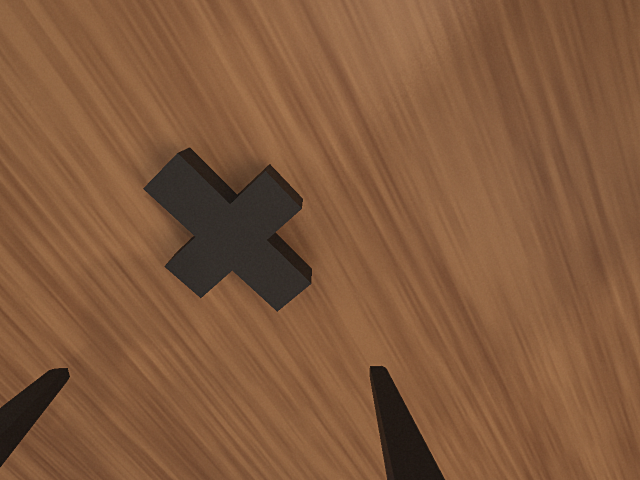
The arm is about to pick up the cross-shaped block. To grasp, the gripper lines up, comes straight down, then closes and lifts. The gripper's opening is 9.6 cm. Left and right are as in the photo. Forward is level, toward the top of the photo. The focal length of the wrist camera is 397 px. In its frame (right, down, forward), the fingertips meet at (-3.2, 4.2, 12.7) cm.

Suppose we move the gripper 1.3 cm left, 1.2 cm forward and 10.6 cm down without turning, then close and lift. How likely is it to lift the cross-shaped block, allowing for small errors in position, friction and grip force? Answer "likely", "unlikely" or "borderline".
likely

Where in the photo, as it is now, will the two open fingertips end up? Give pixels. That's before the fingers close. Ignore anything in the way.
(151, 229) and (323, 228)
